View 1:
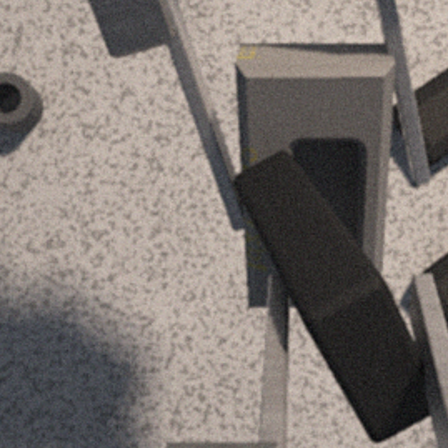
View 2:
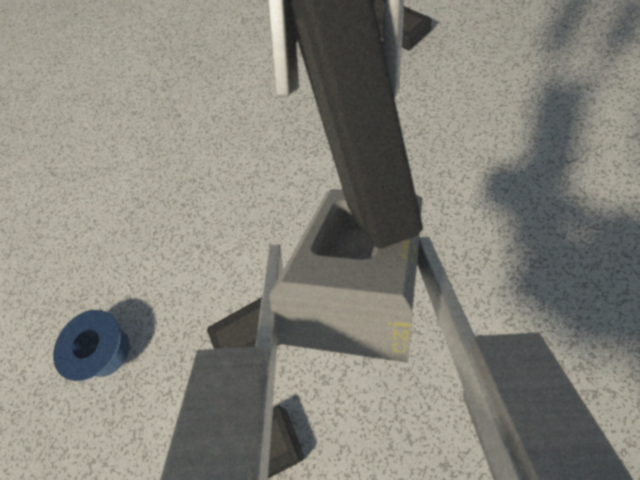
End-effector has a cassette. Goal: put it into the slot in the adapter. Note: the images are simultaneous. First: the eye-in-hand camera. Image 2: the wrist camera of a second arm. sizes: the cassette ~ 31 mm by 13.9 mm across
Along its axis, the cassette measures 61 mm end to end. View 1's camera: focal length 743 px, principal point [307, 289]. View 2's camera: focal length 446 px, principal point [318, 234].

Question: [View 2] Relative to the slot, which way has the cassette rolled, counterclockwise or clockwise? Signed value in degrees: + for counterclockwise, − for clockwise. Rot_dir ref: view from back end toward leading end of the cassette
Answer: 24
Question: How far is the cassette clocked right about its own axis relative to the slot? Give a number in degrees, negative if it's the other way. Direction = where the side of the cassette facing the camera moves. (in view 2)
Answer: 24
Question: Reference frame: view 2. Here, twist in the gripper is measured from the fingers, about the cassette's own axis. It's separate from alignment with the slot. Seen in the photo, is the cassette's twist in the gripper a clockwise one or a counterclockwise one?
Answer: It's a counterclockwise twist.
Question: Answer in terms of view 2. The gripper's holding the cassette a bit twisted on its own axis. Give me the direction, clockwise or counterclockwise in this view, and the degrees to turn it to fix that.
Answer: Clockwise, 25°
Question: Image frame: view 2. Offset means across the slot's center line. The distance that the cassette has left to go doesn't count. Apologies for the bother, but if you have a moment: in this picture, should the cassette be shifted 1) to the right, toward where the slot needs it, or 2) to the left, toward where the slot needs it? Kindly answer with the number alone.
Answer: 2
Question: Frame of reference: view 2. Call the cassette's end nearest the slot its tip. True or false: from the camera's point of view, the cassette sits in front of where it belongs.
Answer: True
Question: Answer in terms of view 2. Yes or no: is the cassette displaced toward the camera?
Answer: Yes
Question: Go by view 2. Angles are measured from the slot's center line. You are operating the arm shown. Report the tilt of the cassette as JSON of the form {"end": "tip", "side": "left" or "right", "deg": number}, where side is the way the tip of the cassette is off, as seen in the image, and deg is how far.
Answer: {"end": "tip", "side": "right", "deg": 15}
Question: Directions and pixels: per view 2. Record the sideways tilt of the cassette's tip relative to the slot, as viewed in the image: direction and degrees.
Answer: Right, 15°
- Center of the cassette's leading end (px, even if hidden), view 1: [287, 217]
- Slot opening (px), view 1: [325, 209]
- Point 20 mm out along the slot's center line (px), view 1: [328, 253]
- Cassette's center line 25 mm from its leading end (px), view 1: [317, 266]
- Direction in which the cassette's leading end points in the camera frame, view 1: [-0.26, -0.48, 0.84]
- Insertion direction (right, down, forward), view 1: [-0.01, -0.54, 0.84]
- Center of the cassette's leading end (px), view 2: [383, 220]
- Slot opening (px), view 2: [352, 226]
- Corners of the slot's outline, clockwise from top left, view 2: [337, 201], [384, 204], [370, 257], [313, 252]
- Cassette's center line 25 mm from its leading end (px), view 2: [360, 137]
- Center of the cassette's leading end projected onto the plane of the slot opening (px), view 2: [382, 227]
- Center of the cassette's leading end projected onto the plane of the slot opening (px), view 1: [287, 212]
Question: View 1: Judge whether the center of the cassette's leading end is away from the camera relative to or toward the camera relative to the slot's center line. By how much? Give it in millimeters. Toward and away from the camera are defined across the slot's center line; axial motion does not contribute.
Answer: 0 mm
